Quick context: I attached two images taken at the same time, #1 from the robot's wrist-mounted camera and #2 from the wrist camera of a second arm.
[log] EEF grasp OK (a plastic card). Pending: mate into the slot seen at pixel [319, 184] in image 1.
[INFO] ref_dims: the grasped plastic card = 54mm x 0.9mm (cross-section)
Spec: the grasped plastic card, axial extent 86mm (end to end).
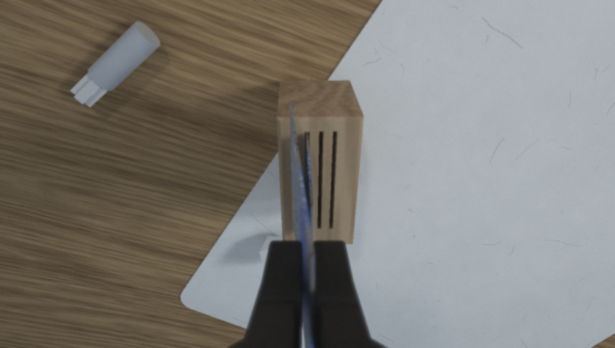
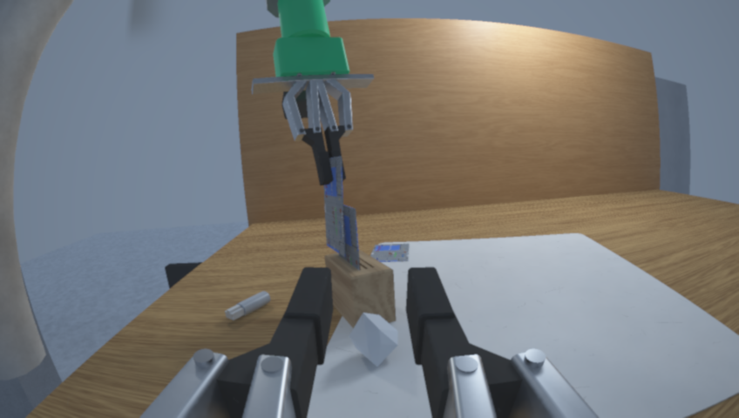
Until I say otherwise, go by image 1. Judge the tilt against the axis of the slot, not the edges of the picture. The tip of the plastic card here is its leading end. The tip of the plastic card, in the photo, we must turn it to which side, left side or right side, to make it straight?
right
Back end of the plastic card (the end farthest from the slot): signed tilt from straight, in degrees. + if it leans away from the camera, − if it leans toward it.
-2°
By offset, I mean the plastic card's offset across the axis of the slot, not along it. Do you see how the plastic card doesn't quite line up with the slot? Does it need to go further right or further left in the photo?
It needs to go further right.
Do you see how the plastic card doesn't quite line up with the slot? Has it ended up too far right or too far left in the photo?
It's ended up too far left.
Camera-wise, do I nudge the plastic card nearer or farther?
farther
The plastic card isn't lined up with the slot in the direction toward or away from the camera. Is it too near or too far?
Too near
